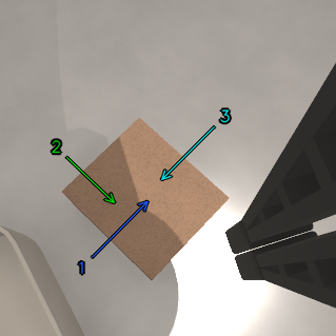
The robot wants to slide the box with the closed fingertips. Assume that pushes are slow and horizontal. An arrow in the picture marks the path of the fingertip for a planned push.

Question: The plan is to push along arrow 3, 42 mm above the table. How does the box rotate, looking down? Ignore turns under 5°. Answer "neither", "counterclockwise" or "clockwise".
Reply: neither
